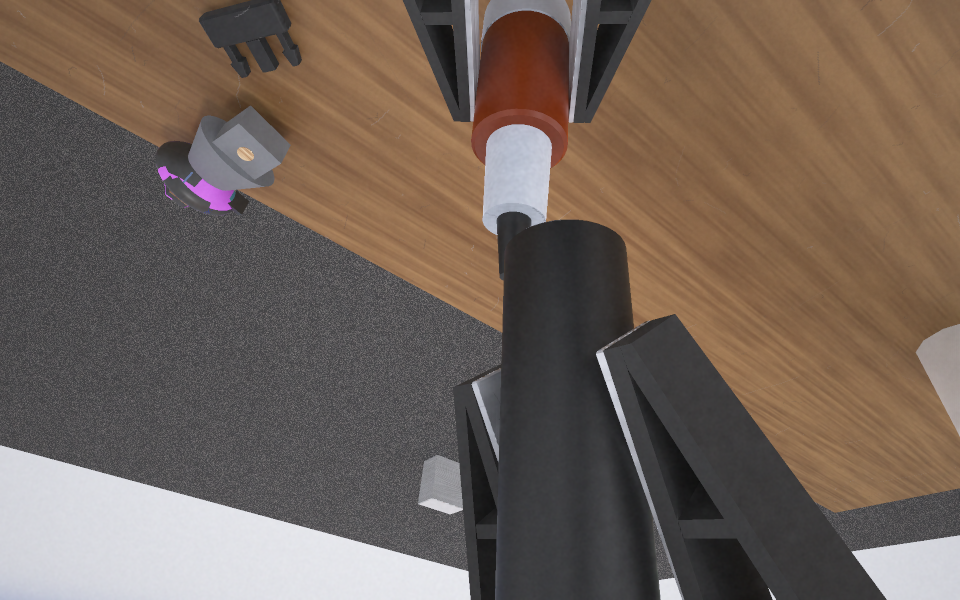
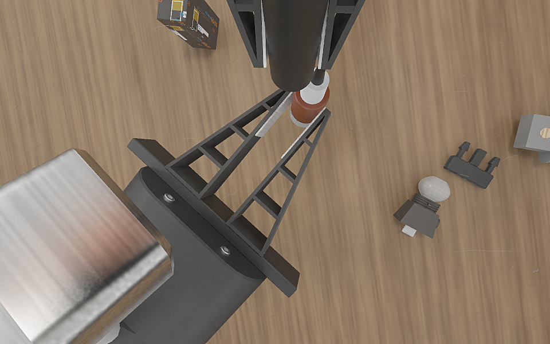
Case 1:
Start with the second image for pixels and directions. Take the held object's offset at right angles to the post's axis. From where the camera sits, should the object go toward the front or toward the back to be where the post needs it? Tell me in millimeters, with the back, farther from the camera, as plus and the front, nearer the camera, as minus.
+4.1 mm

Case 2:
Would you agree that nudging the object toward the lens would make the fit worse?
Yes

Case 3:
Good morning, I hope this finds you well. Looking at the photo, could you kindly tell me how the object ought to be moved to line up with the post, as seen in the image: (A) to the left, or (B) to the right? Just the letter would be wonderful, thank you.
B

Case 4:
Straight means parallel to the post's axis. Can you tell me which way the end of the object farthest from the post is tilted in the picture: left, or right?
Left
